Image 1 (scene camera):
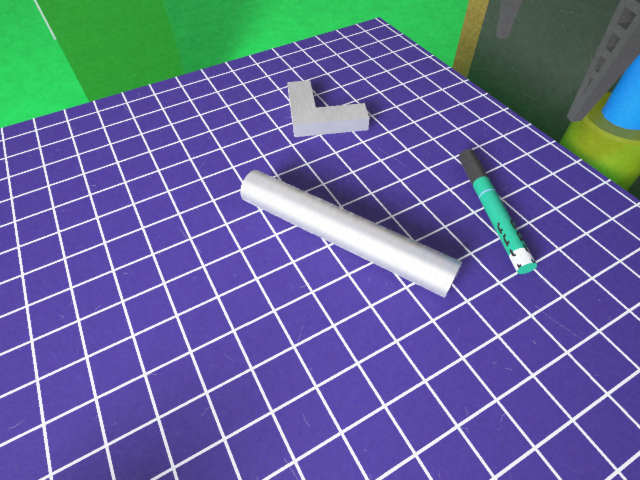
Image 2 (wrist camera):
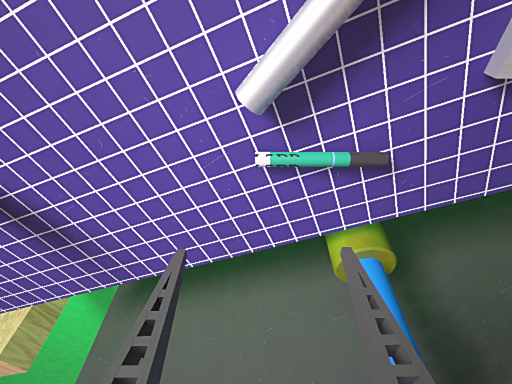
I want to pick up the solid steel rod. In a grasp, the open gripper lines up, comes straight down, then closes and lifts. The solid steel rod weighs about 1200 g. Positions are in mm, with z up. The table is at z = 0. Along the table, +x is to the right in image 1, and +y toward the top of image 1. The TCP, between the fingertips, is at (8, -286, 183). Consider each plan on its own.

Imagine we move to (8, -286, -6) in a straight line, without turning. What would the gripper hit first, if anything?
The table

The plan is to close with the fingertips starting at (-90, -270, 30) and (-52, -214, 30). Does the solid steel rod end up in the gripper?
No

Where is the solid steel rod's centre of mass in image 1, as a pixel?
(342, 228)
